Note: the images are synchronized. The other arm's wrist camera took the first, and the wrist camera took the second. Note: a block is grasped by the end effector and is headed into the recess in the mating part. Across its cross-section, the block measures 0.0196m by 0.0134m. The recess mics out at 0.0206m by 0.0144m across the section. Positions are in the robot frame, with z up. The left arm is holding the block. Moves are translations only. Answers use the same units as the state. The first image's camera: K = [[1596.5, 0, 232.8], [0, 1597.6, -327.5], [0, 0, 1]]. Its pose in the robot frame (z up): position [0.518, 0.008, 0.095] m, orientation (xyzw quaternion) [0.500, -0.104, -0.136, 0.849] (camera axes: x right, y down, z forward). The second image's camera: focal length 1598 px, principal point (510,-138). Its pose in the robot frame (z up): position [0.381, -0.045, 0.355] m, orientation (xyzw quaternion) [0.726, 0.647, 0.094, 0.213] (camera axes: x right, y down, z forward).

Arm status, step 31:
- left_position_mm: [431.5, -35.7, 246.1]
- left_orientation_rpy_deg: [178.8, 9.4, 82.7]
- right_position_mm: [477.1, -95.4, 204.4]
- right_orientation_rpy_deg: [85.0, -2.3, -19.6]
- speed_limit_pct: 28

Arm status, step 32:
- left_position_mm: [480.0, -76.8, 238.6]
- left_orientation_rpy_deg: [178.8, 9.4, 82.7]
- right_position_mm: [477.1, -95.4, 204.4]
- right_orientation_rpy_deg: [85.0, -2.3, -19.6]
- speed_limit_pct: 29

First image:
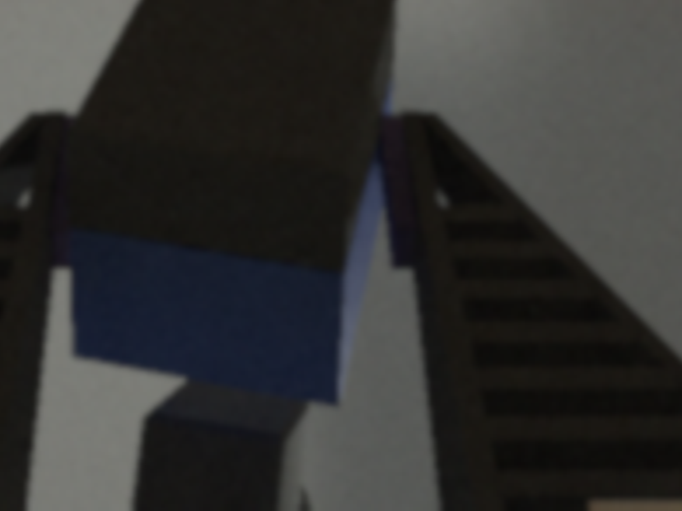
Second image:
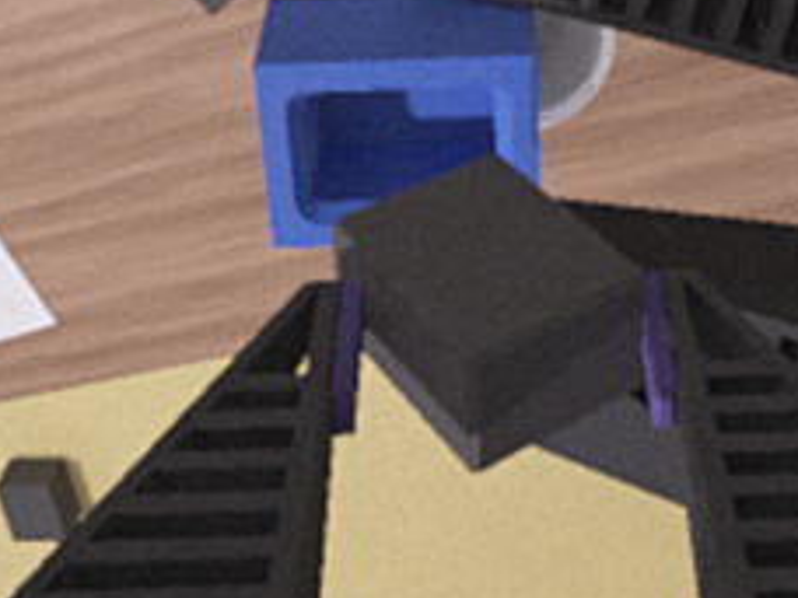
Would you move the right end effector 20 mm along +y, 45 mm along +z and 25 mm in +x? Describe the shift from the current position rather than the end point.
[25.0, 20.0, 45.0]
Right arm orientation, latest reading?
[85.0, -2.3, -19.6]
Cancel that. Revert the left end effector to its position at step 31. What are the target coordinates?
[431.5, -35.7, 246.1]
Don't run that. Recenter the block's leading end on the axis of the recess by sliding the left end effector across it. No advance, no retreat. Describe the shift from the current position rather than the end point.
[-0.1, -2.2, 0.4]
